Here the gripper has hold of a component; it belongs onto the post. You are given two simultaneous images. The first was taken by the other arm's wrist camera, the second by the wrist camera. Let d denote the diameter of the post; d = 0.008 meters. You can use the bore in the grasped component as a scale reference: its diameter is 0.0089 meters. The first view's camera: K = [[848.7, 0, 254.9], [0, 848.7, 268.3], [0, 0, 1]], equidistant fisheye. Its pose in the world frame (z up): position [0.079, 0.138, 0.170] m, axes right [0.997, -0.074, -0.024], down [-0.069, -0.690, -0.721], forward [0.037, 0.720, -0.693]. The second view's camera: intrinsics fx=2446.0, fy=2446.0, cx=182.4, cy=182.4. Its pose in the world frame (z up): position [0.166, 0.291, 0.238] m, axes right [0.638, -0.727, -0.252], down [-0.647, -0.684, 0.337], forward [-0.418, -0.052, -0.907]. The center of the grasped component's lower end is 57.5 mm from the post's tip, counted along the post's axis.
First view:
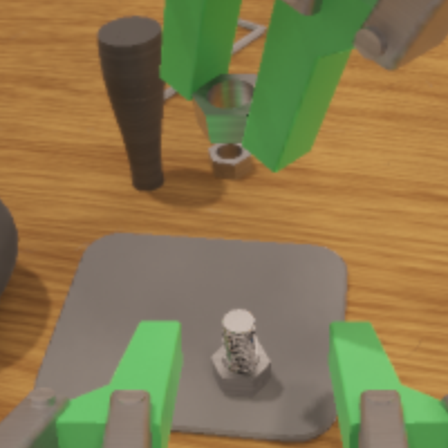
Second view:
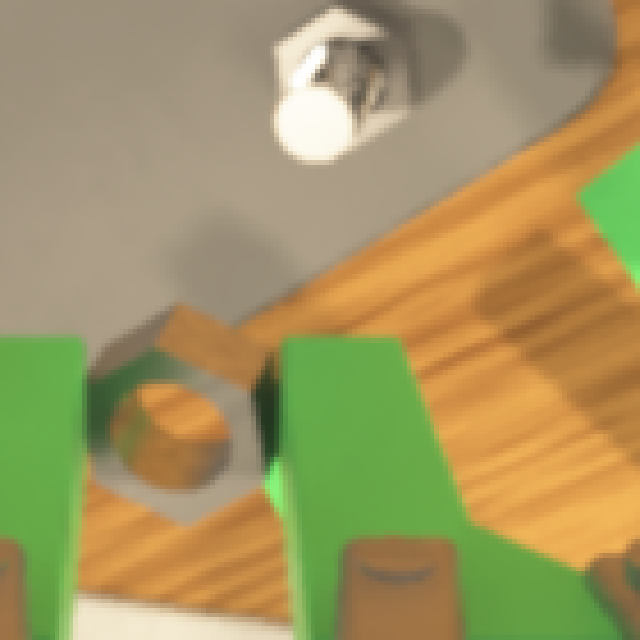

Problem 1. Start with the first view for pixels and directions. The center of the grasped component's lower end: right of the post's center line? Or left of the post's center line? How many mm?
right, 1 mm
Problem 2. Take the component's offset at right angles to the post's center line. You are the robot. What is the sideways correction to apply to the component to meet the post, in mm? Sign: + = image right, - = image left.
-1 mm
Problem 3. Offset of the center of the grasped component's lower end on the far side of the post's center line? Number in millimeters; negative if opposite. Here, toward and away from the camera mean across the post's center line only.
-3
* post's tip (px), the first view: (238, 320)
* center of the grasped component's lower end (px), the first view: (235, 123)
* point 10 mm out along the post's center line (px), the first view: (236, 290)
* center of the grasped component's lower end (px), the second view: (195, 389)
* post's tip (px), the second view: (314, 124)
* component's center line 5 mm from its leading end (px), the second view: (177, 425)
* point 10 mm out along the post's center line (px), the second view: (291, 159)
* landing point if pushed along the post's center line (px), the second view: (346, 136)
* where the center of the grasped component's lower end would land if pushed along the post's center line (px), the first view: (245, 329)
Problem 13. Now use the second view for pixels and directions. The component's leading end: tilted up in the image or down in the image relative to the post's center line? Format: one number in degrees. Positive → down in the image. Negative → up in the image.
-6
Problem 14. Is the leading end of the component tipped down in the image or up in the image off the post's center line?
up
